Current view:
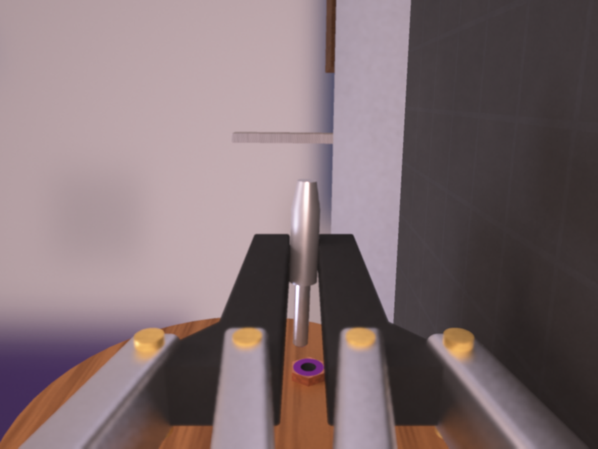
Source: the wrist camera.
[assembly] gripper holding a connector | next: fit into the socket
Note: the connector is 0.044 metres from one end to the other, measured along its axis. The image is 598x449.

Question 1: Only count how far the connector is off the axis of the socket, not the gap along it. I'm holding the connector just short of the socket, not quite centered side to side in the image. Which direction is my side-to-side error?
Leftward.
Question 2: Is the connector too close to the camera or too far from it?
Too close
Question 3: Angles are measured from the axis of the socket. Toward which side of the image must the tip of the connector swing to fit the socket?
Right
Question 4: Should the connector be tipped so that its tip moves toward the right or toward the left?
Its tip should move toward the right.
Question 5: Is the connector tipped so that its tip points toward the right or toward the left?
Its tip points toward the left.
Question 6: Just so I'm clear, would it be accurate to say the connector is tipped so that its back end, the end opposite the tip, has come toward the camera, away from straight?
No
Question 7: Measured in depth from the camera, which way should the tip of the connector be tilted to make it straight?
Away from the camera
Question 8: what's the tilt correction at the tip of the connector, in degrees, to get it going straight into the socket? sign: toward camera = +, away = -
-2°
